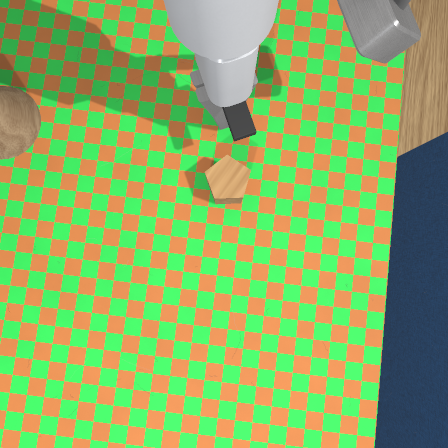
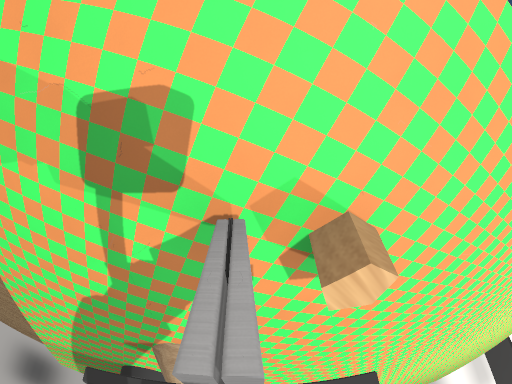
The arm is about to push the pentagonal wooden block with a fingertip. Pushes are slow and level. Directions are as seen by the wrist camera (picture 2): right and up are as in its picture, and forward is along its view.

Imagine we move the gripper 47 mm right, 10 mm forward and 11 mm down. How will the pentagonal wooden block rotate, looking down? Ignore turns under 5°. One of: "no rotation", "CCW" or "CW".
no rotation

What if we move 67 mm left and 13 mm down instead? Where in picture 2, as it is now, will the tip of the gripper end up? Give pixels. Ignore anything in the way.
[110, 248]

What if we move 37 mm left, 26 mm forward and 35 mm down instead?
[177, 277]

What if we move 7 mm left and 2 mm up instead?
[216, 224]
